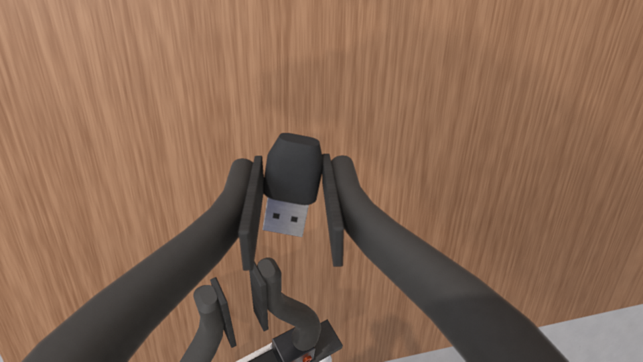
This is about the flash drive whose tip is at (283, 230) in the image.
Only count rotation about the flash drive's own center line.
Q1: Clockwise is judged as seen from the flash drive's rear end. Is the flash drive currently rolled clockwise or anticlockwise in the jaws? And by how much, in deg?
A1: 5.1° clockwise
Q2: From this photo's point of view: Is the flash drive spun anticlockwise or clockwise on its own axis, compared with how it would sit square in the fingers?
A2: Clockwise
